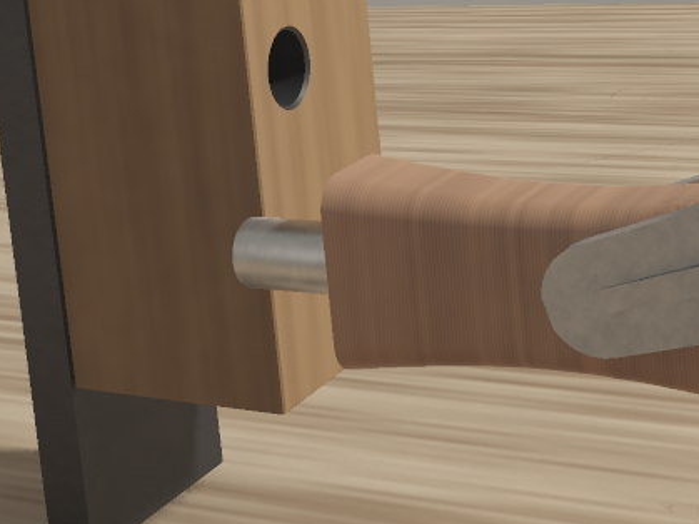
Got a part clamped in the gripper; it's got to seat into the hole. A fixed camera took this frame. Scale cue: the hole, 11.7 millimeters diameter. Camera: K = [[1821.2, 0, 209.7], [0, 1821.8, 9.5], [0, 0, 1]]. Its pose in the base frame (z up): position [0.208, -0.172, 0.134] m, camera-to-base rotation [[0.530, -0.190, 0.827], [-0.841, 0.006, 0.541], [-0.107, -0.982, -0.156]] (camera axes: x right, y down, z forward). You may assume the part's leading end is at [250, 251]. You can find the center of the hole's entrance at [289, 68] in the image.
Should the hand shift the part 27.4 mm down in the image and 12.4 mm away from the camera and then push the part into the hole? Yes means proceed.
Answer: No. That move goes the wrong way. Move the part 27.4 mm up in the image and 12.4 mm away from the camera. Then slide it straight in.
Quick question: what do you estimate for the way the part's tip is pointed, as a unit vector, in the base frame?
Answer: [0.00, 1.00, 0.00]
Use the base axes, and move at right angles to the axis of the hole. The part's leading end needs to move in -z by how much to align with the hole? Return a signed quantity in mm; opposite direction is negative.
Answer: -22.8
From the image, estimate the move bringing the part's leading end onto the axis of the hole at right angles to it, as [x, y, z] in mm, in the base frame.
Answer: [19.6, 0.0, 22.8]
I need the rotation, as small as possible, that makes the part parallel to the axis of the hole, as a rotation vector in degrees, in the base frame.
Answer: [0, 0, 0]
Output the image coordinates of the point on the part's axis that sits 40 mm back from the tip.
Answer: [507, 271]
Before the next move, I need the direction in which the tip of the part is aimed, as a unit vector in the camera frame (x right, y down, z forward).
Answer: [-0.84, 0.01, 0.54]
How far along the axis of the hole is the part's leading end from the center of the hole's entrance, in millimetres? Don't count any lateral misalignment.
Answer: 2.0 mm
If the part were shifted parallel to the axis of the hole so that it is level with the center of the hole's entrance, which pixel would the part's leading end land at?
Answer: [238, 251]
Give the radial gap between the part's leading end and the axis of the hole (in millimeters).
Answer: 30.1 mm
